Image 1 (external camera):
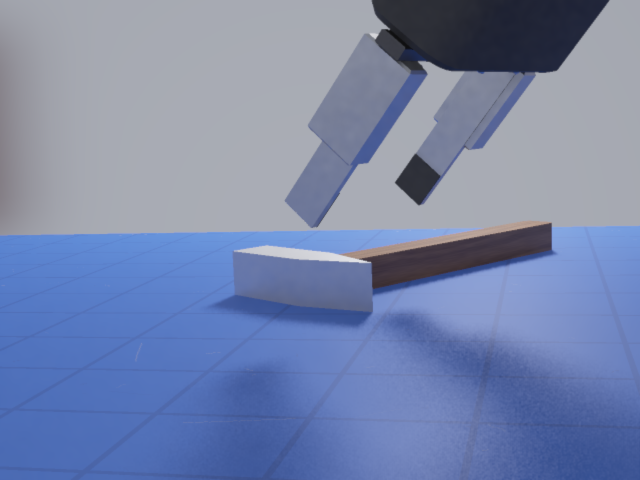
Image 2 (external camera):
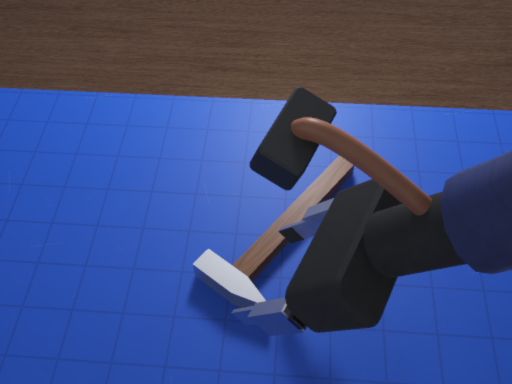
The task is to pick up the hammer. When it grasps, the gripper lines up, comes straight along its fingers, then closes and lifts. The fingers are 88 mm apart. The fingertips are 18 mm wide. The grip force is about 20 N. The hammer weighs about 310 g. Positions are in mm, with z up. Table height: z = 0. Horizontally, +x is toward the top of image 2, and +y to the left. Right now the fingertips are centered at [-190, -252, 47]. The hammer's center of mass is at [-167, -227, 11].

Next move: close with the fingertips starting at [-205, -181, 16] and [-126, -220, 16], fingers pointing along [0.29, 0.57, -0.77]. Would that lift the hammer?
Yes
